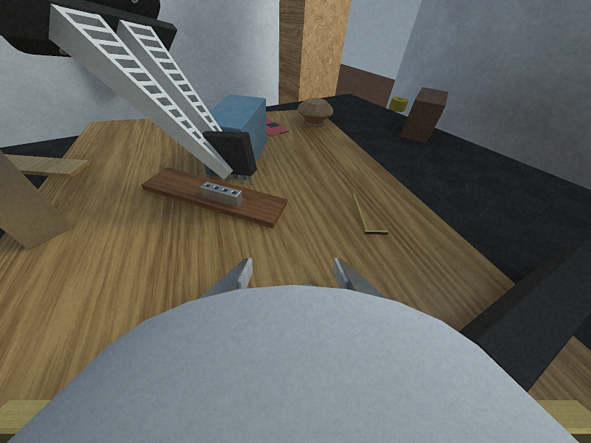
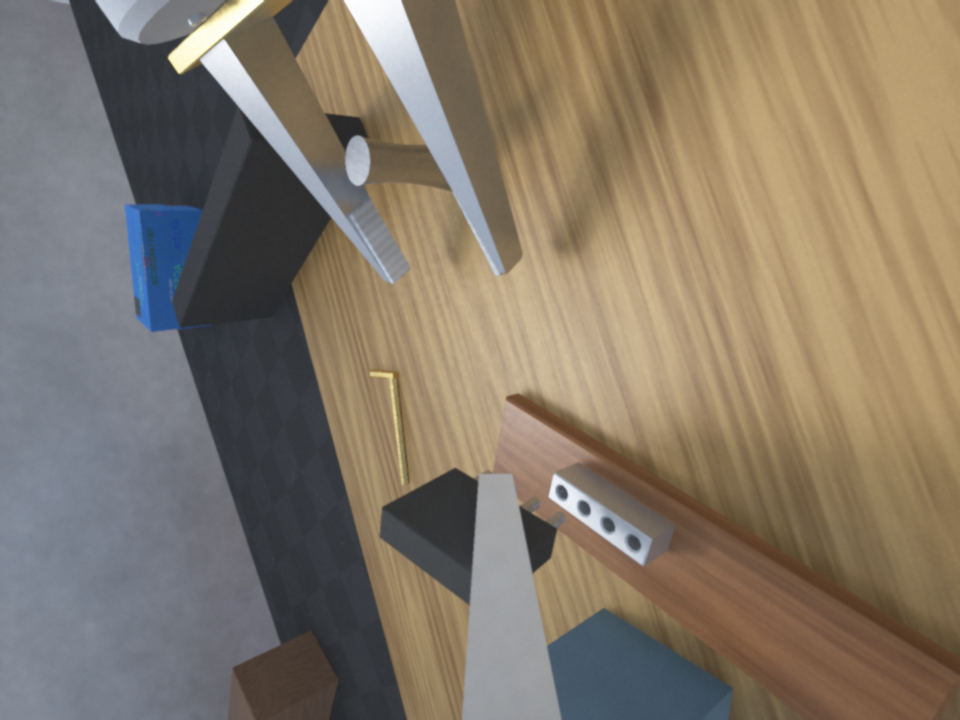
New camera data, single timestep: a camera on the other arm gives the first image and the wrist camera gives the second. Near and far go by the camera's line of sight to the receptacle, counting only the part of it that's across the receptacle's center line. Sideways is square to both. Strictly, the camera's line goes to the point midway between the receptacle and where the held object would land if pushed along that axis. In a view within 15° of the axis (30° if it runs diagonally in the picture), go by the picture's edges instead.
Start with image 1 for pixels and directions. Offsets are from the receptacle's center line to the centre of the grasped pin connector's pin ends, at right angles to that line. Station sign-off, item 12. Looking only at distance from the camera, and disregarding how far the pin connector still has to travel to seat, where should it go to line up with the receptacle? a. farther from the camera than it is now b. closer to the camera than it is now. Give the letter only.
a

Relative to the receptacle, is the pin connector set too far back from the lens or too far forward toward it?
Too far forward toward the lens, 10 mm.

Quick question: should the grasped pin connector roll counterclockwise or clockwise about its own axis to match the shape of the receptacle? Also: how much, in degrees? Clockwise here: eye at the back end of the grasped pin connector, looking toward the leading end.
0°

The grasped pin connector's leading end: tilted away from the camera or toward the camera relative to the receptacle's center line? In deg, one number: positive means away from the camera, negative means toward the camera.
-6

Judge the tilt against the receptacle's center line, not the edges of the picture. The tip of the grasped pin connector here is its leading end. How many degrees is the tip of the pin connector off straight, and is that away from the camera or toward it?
6°, toward the camera

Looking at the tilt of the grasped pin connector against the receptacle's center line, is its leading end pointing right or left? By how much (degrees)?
right, 7°

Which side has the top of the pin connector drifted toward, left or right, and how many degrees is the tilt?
Left, 7°

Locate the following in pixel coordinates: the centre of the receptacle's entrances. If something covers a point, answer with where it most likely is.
(220, 188)

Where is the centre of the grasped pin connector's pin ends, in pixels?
(237, 182)

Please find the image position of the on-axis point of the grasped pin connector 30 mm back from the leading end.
(225, 143)

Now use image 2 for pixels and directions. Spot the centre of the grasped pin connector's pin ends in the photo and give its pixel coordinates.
(523, 495)

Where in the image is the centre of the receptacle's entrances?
(595, 517)

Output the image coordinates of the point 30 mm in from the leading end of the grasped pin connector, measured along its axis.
(448, 545)

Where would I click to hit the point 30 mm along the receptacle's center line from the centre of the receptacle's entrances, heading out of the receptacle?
(513, 558)

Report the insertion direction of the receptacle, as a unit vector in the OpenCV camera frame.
[0.76, -0.15, 0.64]

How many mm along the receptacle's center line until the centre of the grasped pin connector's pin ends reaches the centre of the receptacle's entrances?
10 mm

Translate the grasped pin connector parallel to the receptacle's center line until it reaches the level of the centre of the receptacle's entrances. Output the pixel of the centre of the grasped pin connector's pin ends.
(549, 484)

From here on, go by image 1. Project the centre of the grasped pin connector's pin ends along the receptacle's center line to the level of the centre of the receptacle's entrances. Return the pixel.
(239, 193)
